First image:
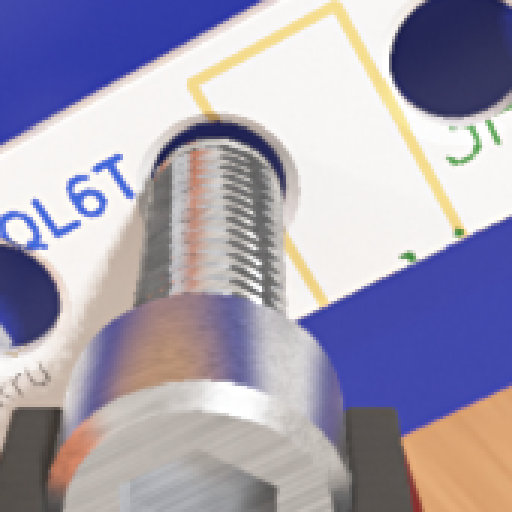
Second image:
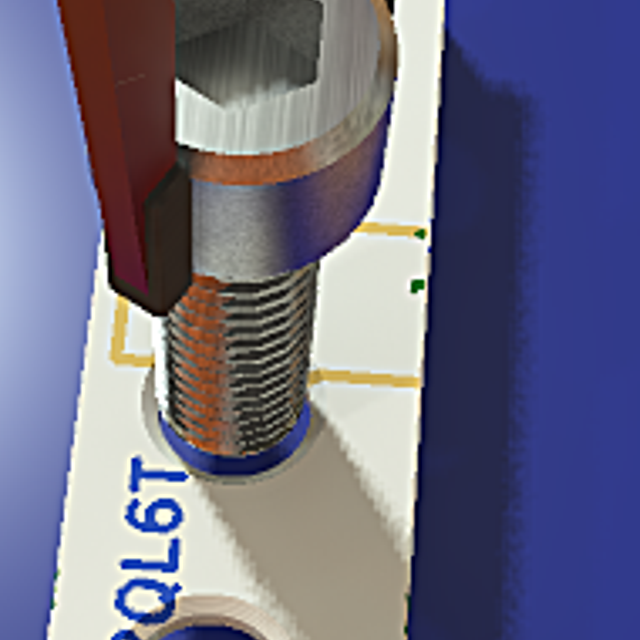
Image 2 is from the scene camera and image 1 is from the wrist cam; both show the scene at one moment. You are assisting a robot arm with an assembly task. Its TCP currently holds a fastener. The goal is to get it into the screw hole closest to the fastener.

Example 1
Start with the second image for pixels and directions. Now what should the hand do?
It's lined up and straight, so guide it straight in.
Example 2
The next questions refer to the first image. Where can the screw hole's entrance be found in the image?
(217, 191)
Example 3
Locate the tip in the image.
(216, 197)
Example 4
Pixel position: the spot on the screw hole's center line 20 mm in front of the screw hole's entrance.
(213, 248)
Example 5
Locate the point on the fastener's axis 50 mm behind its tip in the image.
(206, 382)
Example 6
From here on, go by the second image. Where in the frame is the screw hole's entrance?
(234, 401)
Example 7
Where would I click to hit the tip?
(232, 392)
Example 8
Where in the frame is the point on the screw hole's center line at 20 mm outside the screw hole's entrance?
(230, 325)
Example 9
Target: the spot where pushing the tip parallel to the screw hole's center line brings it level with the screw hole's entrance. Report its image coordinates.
(232, 401)
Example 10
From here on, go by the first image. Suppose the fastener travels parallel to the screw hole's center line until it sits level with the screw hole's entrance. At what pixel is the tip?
(216, 190)
